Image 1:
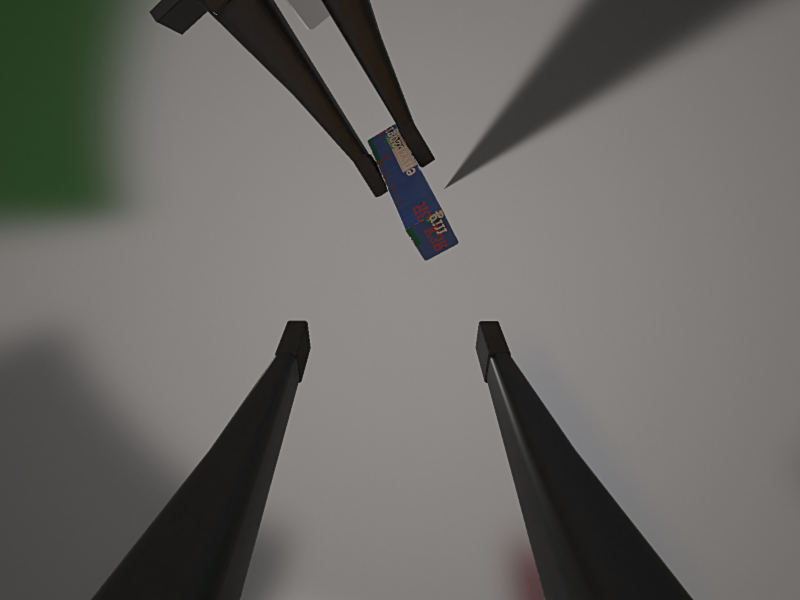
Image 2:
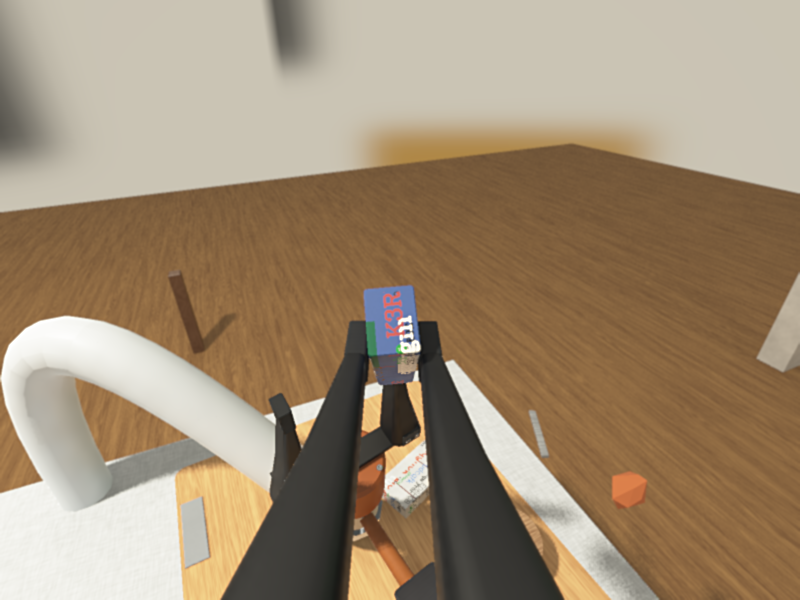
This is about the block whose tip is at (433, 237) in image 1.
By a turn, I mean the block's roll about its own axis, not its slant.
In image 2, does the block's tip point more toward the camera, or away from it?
away

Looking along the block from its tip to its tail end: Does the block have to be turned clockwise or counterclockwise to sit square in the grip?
counterclockwise
